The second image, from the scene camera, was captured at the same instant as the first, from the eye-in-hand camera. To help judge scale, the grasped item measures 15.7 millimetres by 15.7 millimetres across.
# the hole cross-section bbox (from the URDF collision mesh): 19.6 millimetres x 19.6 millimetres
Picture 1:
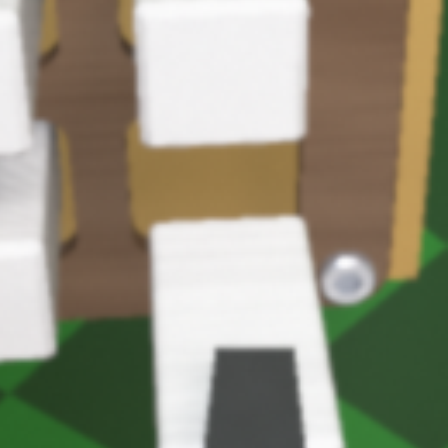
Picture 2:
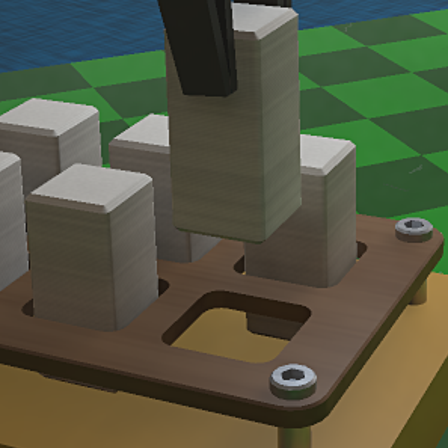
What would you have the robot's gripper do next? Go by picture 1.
It's lined up and straight, so push it straight in.
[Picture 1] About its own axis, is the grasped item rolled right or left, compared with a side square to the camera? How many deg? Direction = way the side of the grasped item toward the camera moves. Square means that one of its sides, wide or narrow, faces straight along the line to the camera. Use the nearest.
Right, 4°
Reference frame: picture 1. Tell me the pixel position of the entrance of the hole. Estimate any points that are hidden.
[215, 184]
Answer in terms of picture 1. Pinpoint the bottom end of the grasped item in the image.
[227, 275]
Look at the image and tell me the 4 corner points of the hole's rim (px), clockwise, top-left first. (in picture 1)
[124, 116], [302, 108], [298, 247], [133, 256]
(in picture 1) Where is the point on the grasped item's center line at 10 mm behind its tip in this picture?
[234, 337]
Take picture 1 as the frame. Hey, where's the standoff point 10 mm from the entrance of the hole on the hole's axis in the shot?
[220, 236]
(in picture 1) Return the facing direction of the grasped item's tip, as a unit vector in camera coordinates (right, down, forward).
[-0.08, -0.70, 0.71]
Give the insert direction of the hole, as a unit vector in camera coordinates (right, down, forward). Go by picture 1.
[-0.08, -0.70, 0.71]
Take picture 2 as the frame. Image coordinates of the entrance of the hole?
[237, 324]
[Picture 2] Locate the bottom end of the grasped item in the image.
[238, 220]
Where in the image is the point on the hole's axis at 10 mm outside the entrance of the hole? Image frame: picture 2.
[235, 267]
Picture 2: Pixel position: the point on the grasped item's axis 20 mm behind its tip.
[234, 99]
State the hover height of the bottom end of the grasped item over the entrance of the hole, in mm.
18 mm
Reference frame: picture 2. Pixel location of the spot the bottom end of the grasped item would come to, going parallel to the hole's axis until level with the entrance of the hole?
[241, 322]
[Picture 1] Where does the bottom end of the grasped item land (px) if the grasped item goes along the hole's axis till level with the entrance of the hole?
[217, 177]
